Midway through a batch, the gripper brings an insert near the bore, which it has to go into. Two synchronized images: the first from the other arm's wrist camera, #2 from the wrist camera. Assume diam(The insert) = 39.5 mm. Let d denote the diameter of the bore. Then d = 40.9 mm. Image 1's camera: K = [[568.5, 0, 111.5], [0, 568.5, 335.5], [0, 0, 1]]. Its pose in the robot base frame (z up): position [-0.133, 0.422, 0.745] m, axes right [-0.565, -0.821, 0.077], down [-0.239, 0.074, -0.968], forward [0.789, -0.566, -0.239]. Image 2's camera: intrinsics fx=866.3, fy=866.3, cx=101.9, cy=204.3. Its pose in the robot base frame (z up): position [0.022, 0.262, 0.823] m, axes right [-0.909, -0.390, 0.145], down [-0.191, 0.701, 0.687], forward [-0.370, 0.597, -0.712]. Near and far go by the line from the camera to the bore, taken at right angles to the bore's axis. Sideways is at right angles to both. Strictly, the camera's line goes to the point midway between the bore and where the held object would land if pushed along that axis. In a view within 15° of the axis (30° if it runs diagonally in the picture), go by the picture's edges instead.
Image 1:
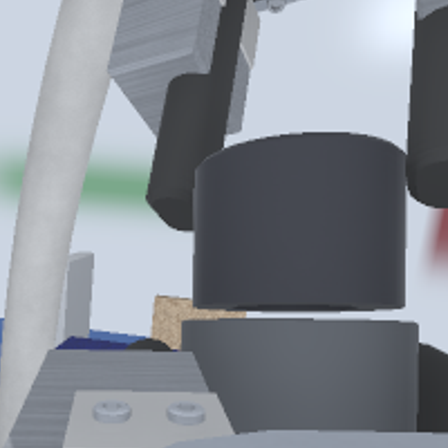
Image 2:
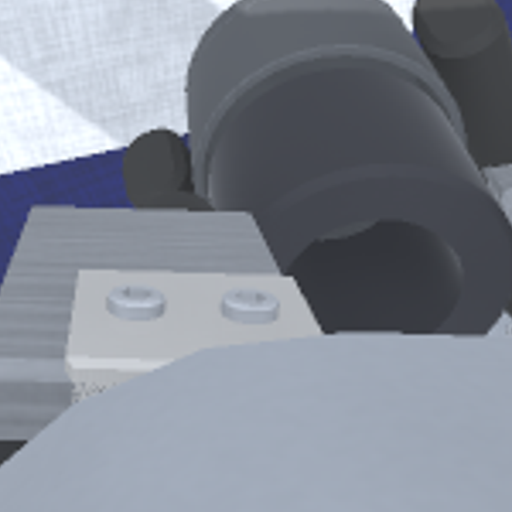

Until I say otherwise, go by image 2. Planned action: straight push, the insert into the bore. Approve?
Yes. It's lined up and straight, so guide it straight in.
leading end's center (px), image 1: [292, 308]
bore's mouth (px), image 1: [292, 321]
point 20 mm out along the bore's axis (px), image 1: [294, 221]
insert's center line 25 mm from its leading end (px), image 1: [295, 181]
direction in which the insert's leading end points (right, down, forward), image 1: [-0.02, 1.00, 0.00]
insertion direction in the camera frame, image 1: [-0.02, 1.00, 0.00]
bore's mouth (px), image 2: [327, 170]
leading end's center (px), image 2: [330, 179]
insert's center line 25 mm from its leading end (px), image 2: [364, 277]
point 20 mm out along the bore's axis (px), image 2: [353, 243]
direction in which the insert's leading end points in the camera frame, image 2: [0.03, -0.56, 0.83]
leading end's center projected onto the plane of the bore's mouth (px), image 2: [327, 170]
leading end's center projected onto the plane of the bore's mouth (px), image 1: [292, 321]
